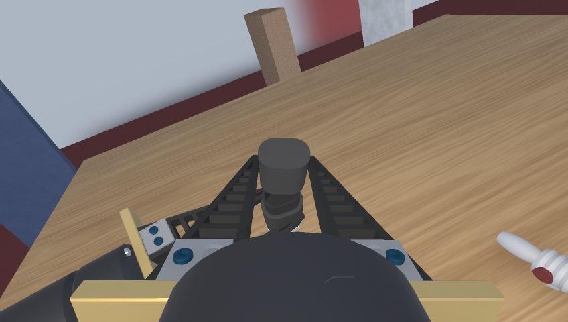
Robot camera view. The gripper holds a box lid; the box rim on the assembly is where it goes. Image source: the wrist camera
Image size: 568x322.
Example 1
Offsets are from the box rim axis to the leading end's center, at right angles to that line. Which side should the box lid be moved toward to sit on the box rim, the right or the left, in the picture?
left

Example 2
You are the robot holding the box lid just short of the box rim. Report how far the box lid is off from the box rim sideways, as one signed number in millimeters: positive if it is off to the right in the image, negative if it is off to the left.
+1 mm

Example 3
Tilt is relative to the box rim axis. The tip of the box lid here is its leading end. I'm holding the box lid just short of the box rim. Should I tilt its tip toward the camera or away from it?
Away from the camera.

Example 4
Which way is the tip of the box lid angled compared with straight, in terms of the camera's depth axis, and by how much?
Toward the camera, 2°

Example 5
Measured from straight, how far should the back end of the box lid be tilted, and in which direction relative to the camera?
2°, toward the camera

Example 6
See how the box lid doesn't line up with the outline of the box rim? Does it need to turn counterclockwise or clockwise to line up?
counterclockwise

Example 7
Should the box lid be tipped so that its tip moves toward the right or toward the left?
Its tip should move toward the right.

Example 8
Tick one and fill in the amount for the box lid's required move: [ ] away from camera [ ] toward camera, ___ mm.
Toward camera, 5 mm

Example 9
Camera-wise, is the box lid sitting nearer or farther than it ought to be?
farther
